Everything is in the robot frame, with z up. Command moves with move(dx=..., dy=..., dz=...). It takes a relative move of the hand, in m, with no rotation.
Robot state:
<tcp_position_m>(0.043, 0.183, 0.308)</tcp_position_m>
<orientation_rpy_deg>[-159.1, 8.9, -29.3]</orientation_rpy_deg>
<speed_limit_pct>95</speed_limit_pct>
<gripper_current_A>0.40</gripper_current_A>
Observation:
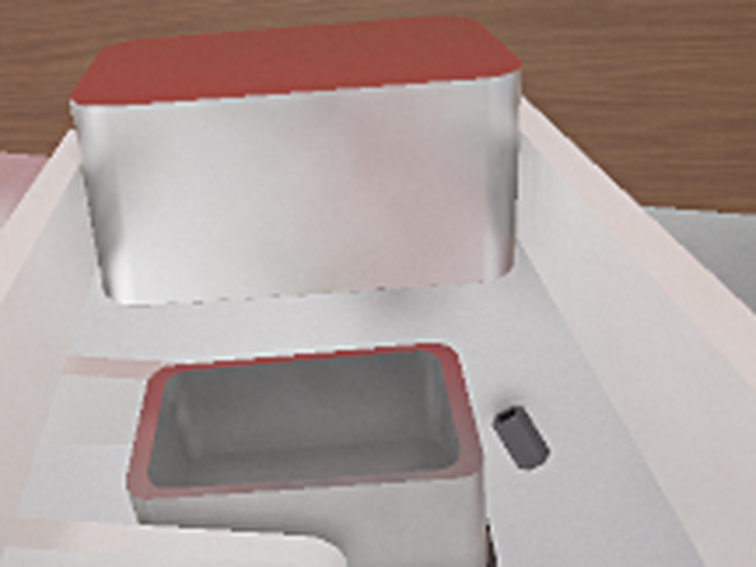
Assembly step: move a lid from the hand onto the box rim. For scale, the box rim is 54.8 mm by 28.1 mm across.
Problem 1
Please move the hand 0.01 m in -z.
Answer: move(dx=0.000, dy=0.000, dz=-0.010)
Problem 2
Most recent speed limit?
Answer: 95%
